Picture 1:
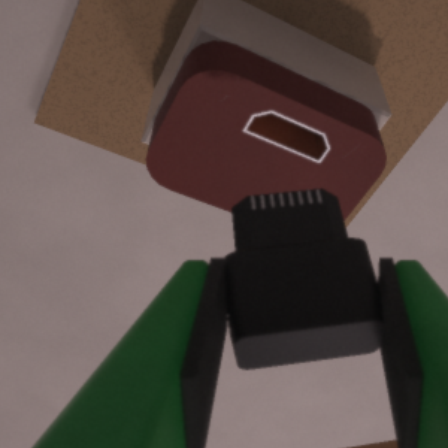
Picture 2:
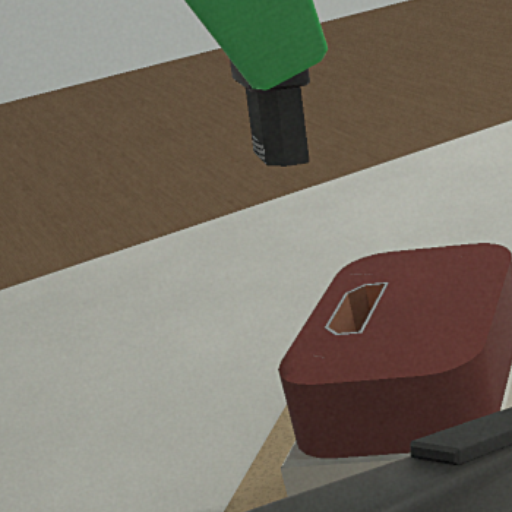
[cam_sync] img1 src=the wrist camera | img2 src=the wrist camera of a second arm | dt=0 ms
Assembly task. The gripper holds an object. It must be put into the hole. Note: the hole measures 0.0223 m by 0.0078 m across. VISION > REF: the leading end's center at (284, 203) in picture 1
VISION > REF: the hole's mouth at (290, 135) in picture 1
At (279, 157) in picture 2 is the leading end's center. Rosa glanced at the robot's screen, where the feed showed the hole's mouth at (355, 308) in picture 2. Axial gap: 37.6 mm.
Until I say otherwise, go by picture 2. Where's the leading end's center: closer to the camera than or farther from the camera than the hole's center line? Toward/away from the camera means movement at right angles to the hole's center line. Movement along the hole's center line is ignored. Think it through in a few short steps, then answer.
Picture 2: leading end at (279, 157), hole at (355, 308)
Picture 1: leading end at (284, 203), hole at (290, 135)
Let g be the gap along the axis, d the offset away from picture 2's camera, and s the offset to the right in picture 2
s ≈ -8.1 mm
In picture 2 it looks 32.5 mm out along the axis: 0.91 g + 0.41 d + 0.01 s = 32.5
In picture 1 it looks -2.5 mm across the axis (right is positive): 0.98 d - 0.22 s = -2.5
Solving: g = 37.8 mm, d = -4.4 mm
So: closer

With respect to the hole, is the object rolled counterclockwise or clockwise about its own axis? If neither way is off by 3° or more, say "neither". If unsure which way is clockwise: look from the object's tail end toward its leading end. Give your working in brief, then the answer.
Across its leading end, its midline runs from (259, 159) to (298, 154)
Matched to the hole, that would run from (260, 157) to (298, 156)
So it's rolled about 30° counterclockwise
So: counterclockwise

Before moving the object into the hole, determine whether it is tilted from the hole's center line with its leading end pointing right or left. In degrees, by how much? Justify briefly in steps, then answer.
Leading end at (279, 157)
10 mm back along its center line: (273, 107)
If it were straight, that would be at (268, 108)
The difference has a component of 5.3 px right
At about 5.27 px/mm, that's 5.3 / 5.27 = 1.0 mm
Its tail end leans asin(1.0 / 10) = 6° that way, so its leading end points left
So: left, 6°

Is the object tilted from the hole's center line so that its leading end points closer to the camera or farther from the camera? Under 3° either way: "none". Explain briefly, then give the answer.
Leading end at (279, 157)
10 mm back along its center line: (273, 107)
If it were straight, that would be at (268, 108)
The difference has a component of 1.2 px farther from the camera
At about 1.2 px/mm, that's 1.2 / 1.2 = 1.0 mm
Its tail end leans asin(1.0 / 10) = 6° that way, so its leading end points closer to the camera
So: closer

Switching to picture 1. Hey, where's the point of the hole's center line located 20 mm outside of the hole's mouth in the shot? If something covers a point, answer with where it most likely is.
(295, 182)

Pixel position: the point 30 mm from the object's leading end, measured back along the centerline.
(307, 331)

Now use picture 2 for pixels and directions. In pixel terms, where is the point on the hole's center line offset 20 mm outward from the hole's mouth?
(336, 222)

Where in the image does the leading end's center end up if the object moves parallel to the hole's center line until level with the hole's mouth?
(319, 326)

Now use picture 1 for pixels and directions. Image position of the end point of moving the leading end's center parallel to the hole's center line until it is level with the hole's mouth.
(277, 107)

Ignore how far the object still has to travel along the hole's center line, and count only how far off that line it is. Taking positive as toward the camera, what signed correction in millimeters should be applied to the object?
-8.8 mm

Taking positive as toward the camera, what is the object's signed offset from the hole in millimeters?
+8.8 mm
